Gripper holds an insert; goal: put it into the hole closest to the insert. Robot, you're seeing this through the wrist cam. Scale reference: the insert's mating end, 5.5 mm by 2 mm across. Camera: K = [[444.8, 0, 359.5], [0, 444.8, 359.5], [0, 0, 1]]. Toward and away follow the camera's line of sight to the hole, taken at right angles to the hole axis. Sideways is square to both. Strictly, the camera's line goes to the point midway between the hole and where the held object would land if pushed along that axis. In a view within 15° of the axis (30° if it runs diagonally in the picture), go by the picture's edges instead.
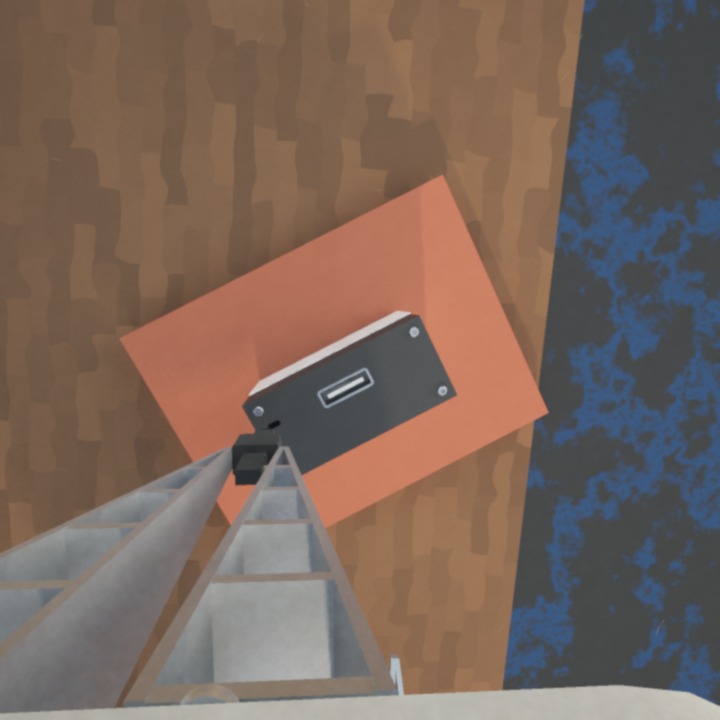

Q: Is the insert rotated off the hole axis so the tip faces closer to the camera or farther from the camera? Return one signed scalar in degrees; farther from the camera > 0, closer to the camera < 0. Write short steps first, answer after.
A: If it were straight, the insert would be seen about 18° from end-on
It's seen about 16° from end-on
Its rear end leans 18 - 16 = 2° closer to the camera, so its tip points farther from the camera
So: 2
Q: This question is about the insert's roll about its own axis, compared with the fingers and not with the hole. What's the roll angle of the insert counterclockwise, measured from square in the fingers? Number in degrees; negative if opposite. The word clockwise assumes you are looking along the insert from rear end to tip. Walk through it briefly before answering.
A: Across its tip, its midline runs from [260, 430] to [273, 430]
Square in the fingers, that would run from [260, 430] to [273, 430]
So it's rolled about 0°
So: 0
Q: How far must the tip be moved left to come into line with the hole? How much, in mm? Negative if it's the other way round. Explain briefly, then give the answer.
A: Tip at [267, 430], hole at [274, 424]
Gap along the axis ≈ 10.5 mm
Pushed straight in, it lands at [270, 424]
Its miss has a component of 4.0 px left
Scale that way ≈ 2.26 px/mm
Offset = 4.0 / 2.26 = 1.8 mm
So: -1.8
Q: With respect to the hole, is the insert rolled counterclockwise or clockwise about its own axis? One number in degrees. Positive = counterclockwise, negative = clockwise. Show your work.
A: Across its tip, its midline runs from [260, 430] to [273, 430]
Matched to the hole, that would run from [261, 433] to [272, 427]
So it's rolled about 27° clockwise
So: -27
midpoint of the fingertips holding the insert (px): [257, 454]
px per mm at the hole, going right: 2.3
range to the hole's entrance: 20.4 cm
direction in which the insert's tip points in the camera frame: [-0.10, -0.10, 0.99]
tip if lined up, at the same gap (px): [271, 431]
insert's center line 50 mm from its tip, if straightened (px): [247, 476]
